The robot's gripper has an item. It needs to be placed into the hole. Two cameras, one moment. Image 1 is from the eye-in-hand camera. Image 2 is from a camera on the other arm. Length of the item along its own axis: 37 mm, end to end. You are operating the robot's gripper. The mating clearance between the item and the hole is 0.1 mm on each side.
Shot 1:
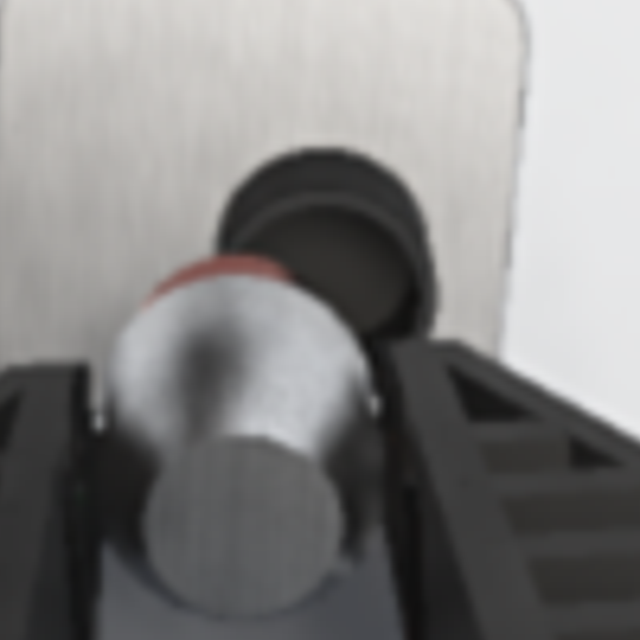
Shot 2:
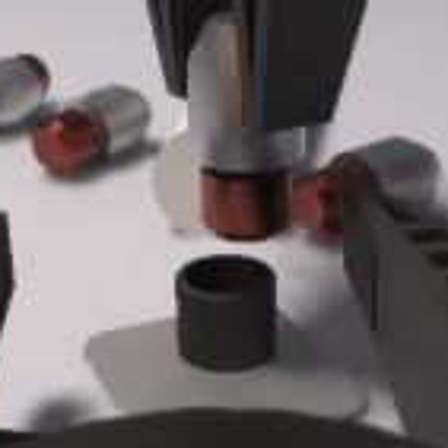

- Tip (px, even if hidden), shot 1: (232, 343)
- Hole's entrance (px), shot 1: (323, 299)
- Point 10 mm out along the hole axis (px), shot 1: (324, 334)
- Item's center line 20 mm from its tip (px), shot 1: (237, 434)
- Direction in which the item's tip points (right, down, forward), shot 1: [-0.01, -0.33, 0.94]
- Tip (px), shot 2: (245, 232)
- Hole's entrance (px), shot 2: (225, 274)
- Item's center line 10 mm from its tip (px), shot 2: (246, 176)
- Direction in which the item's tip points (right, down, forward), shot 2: [0.02, 0.94, 0.34]
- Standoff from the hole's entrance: 11.1 mm
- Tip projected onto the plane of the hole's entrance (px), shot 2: (246, 289)
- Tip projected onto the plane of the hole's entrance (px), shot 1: (235, 303)

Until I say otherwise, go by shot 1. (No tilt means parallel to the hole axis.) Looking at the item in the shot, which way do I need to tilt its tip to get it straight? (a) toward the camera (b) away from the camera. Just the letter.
b

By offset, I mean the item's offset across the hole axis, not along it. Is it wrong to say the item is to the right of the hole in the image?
Yes
